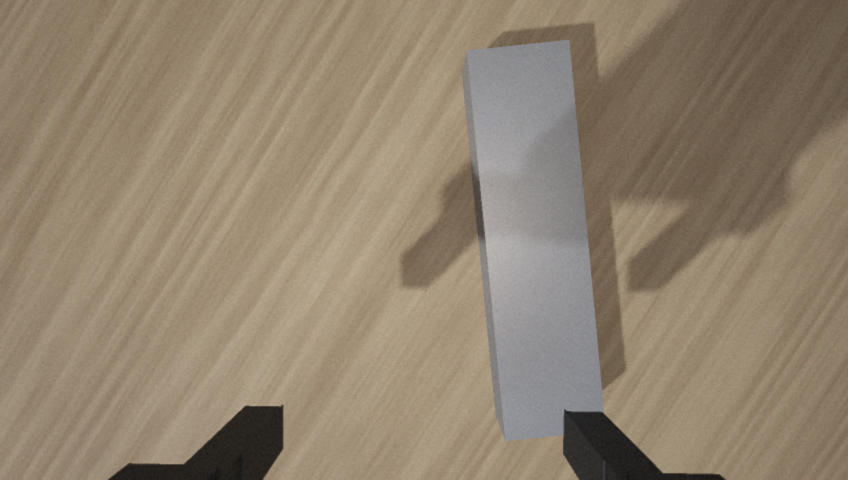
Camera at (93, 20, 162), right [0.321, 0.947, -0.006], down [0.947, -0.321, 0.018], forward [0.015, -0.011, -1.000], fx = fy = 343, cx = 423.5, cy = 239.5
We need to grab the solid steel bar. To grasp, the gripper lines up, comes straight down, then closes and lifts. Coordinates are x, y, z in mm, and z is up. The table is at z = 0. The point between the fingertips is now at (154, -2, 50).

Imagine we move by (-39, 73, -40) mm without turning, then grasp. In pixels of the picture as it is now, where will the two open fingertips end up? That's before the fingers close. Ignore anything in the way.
(448, 241) and (658, 244)

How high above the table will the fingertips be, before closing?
10 mm

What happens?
It's held firmly, and lifts cleanly.

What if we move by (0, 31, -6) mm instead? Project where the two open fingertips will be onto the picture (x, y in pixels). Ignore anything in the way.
(374, 388) and (640, 392)
